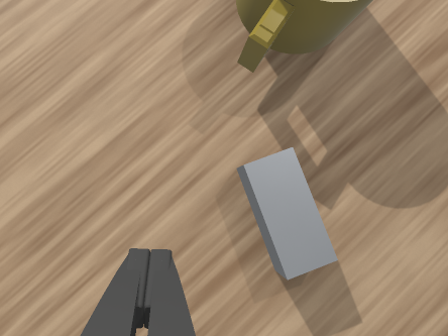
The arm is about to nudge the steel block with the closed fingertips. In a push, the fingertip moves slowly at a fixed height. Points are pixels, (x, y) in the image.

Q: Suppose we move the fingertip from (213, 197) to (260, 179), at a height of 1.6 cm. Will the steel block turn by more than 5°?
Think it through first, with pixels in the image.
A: In the image, it goes mostly right.
The center of mass is at (283, 210).
The push's line passes above the center of mass.
Pushing right, above the center of mass, turns it clockwise.
Answer: Yes
